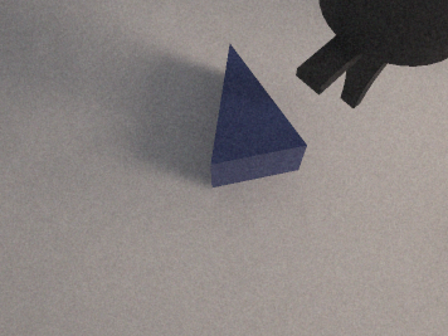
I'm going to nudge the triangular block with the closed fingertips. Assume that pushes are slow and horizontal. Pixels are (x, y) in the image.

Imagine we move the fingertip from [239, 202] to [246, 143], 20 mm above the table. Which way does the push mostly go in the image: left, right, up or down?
up

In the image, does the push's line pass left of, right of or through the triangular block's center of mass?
Through it

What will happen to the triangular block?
It slides along with almost no turn.
